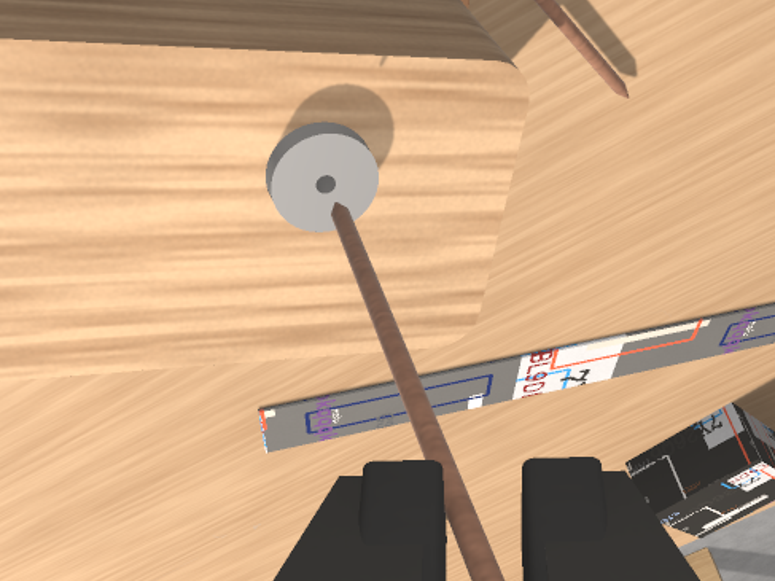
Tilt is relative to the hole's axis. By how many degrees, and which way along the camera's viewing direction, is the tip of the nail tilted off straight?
11.0° away from the camera

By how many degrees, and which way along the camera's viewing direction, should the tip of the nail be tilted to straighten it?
11.0° toward the camera

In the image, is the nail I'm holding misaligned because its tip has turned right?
Yes

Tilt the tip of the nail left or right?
Left

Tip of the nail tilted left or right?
Right
